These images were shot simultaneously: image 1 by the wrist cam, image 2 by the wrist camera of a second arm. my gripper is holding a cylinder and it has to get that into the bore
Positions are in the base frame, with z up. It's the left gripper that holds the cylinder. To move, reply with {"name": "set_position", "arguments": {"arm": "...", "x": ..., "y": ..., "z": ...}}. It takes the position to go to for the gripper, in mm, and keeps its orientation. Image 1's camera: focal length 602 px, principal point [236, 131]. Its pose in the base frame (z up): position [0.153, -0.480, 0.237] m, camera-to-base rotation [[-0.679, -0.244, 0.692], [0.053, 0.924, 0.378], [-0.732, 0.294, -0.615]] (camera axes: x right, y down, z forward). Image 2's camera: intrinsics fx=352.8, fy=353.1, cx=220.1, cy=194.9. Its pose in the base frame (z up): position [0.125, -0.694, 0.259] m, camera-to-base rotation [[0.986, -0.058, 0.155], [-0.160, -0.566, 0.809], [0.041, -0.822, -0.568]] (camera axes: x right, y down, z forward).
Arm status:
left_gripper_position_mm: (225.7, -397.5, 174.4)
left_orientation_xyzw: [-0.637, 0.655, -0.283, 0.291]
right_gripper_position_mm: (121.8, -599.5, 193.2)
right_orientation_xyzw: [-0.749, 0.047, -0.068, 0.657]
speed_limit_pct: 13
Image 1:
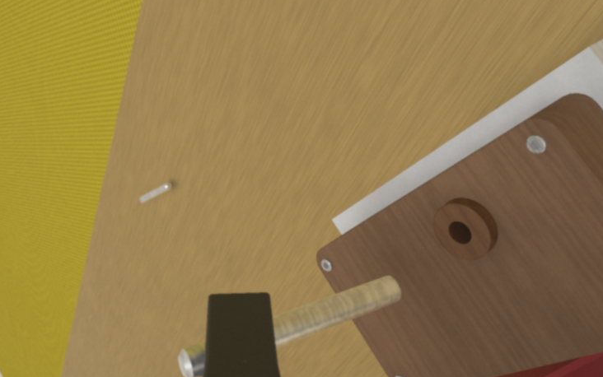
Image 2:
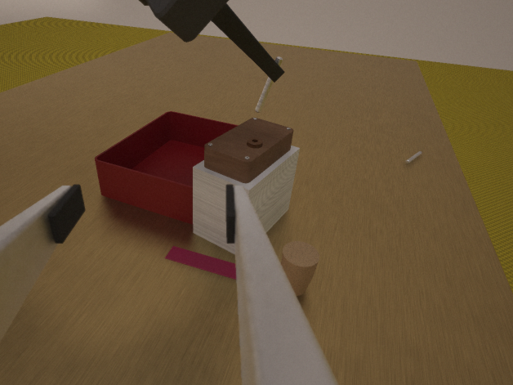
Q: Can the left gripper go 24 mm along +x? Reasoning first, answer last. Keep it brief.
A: Now at (225.7, -397.5, 174.4)
Move by (24.0, 0.0, 0.0)
x: 225.7 + 24.0 = 249.7
y: -397.5 + 0.0 = -397.5
z: 174.4 + 0.0 = 174.4
Final answer: {"name": "set_position", "arguments": {"arm": "left", "x": 249.7, "y": -397.5, "z": 174.4}}
